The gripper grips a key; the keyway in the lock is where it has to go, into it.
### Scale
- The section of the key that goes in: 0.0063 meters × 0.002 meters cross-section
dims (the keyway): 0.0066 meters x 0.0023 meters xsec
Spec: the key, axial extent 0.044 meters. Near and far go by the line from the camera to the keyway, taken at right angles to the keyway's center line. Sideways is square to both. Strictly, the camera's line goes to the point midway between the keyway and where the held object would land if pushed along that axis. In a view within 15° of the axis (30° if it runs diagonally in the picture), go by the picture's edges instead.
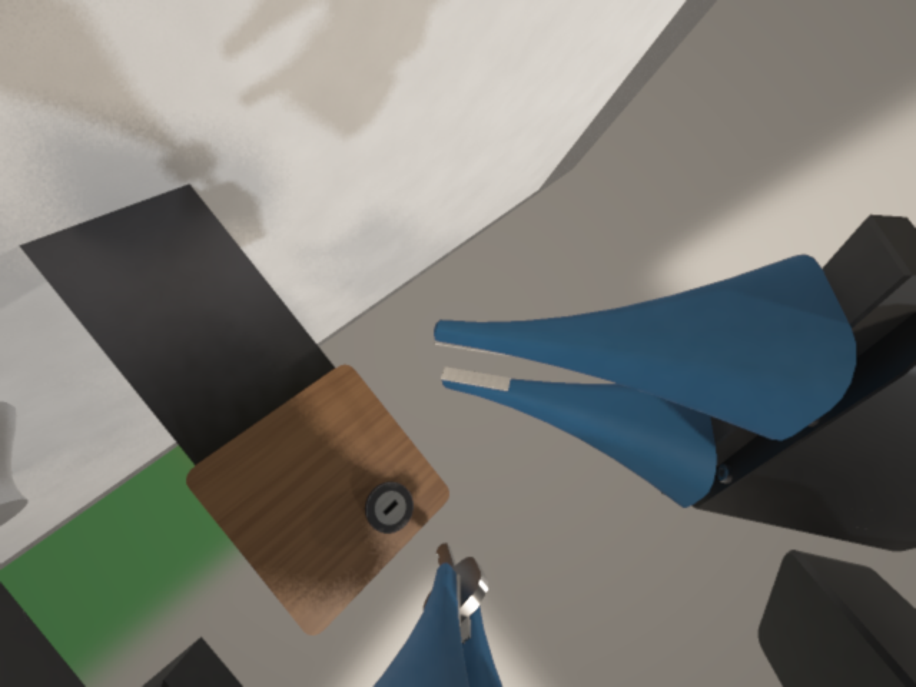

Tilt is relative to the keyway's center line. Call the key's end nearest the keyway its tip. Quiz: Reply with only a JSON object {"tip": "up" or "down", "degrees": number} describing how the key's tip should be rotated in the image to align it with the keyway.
{"tip": "down", "degrees": 15}

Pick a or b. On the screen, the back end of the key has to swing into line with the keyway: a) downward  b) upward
b

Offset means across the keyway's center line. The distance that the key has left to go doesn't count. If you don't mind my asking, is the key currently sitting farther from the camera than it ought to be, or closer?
farther

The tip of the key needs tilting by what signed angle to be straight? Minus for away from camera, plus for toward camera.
+5°

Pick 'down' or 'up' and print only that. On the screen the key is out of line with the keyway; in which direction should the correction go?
up
